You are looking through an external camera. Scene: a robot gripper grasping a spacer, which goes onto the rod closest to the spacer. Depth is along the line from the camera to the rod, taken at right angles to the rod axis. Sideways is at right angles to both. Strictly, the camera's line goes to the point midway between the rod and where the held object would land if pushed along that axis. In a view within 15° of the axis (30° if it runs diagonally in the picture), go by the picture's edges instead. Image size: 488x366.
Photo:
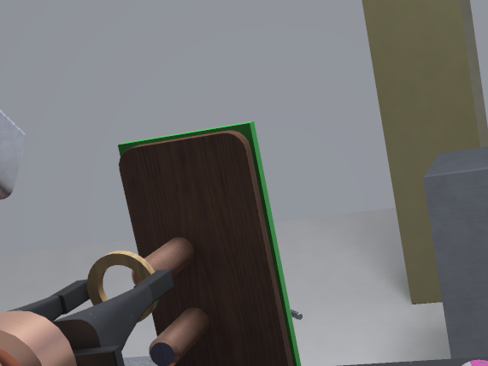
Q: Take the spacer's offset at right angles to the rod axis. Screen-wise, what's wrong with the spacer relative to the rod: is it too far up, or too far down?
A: It's too far up on the screen.

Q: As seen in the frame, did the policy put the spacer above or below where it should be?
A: Above

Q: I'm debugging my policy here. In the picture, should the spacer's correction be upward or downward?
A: Downward
